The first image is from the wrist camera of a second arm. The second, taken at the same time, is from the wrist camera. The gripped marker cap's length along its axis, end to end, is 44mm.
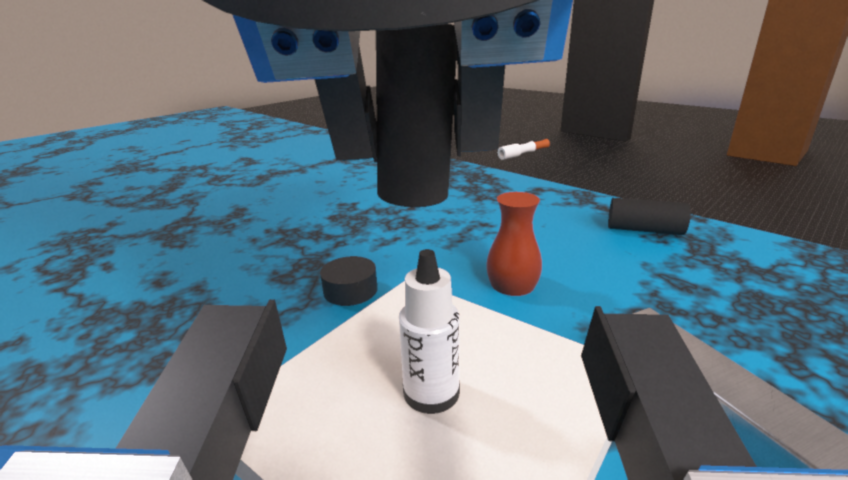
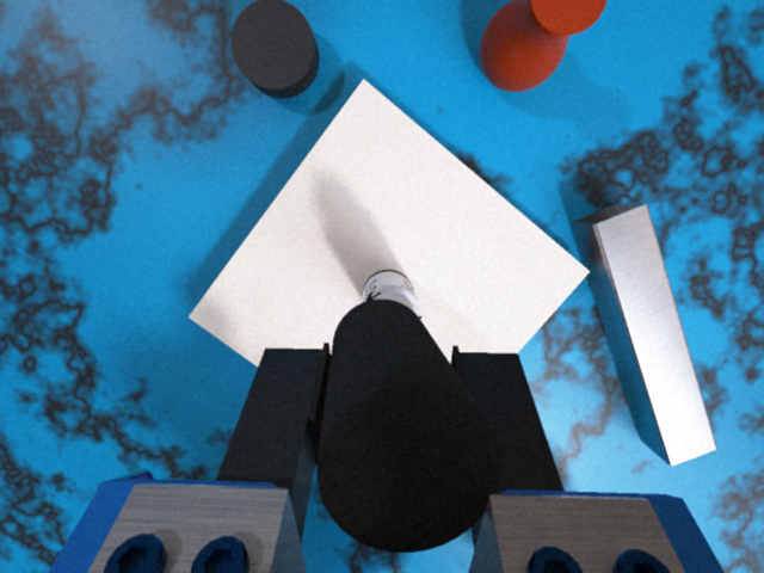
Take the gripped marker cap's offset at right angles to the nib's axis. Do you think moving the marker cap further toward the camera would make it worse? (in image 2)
Yes

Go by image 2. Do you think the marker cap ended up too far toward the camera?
Yes

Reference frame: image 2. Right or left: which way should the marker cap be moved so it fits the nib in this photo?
right

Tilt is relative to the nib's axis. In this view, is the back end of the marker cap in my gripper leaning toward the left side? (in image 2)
No

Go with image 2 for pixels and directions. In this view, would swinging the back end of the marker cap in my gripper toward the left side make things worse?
No

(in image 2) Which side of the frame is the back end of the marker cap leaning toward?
Right
